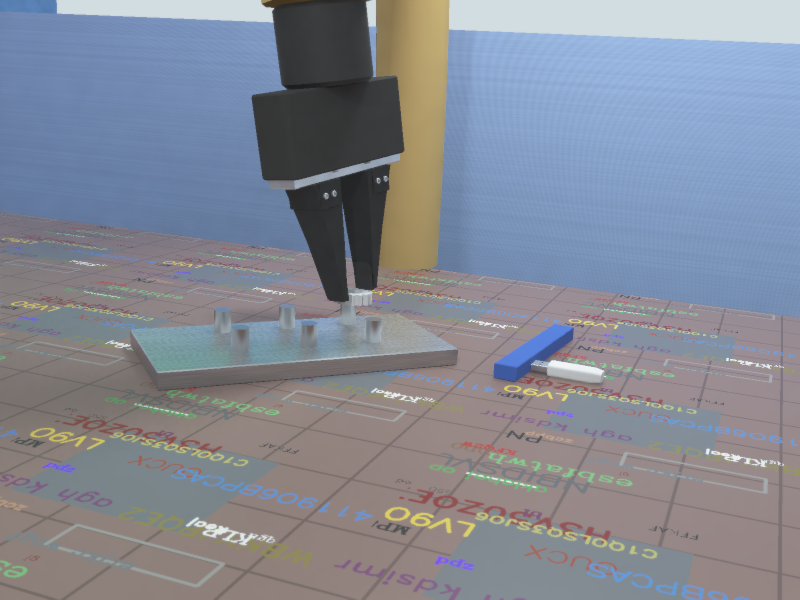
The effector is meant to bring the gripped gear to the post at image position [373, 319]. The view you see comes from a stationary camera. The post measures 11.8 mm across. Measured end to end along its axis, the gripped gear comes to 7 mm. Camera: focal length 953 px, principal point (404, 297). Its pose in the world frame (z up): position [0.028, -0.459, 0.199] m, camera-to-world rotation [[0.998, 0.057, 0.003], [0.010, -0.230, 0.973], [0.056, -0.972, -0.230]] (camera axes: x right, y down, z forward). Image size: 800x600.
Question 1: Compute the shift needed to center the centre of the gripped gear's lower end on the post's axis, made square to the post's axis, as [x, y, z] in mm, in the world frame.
[14.9, 12.2, 0.0]
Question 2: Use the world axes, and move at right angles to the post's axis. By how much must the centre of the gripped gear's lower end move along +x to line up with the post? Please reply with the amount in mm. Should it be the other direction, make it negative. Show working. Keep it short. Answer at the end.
Move right ≈ 15.4 mm, along [1.00, 0.04, 0.00]
Move farther from the camera ≈ 11.6 mm, along [-0.04, 1.00, 0.00]
x: 15.4 × 1.0 + 11.6 × -0.04 = 14.9 mm
Answer: 14.9
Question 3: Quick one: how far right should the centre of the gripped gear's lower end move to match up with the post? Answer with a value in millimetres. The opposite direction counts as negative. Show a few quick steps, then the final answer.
Lower end at (352, 301), post at (373, 319)
Gap along the axis ≈ 14.7 mm
Pushed straight on, it lands at (351, 322)
Its miss has a component of 22.0 px left
Scale that way ≈ 1.43 px/mm
Offset = 22.0 / 1.43 = 15.4 mm
Answer: 15.4
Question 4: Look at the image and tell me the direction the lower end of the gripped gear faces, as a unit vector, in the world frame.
[-0.02, -0.03, -1.00]
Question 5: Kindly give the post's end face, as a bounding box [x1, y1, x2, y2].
[365, 316, 381, 321]
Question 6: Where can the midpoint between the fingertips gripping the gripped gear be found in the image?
(352, 294)
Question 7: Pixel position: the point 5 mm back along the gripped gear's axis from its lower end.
(352, 294)
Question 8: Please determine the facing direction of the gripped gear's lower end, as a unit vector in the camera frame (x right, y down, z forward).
[-0.08, 0.98, 0.20]
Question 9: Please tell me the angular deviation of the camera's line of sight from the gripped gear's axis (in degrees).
78°
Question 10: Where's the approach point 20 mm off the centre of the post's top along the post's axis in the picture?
(374, 291)
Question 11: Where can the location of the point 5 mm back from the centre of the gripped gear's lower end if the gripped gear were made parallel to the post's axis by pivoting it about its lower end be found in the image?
(352, 294)
